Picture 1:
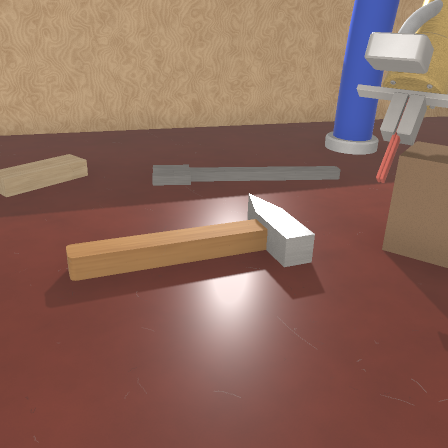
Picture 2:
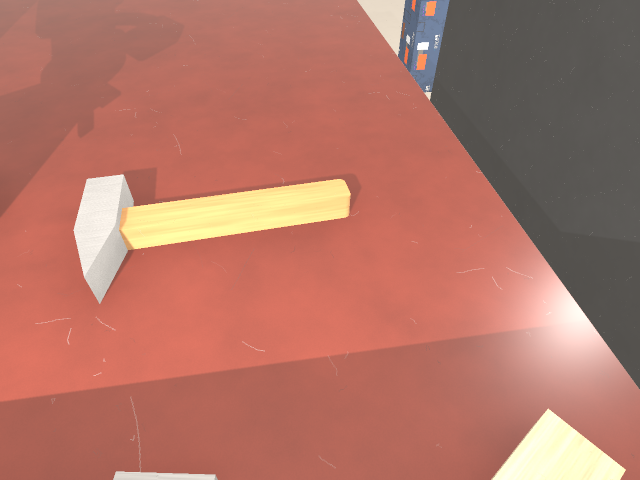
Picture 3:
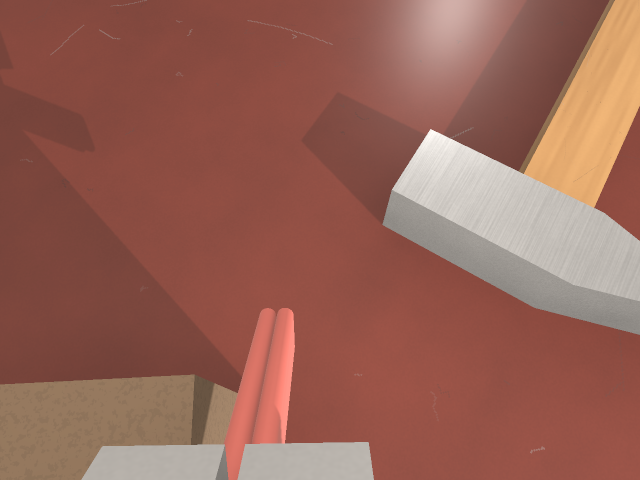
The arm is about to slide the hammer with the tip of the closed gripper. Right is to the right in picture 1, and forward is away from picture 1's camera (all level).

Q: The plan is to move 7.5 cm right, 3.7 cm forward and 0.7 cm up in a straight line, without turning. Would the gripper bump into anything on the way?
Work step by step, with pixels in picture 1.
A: Path of the gripper's tip: [379, 180] to [443, 164]
Height above the table: 7.5 cm to 8.1 cm
After 0.6 cm, a finger hits the box at [405, 150].
Answer: Yes
